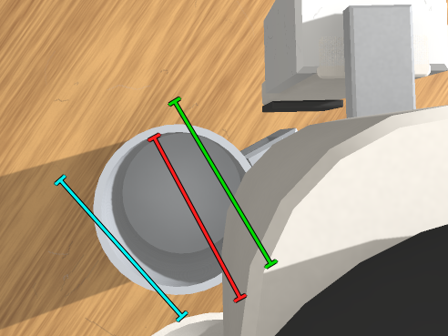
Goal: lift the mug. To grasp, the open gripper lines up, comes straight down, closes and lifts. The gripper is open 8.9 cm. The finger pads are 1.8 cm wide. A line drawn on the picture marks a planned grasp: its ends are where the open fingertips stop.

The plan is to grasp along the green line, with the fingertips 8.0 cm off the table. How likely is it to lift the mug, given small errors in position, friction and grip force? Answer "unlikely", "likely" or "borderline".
likely
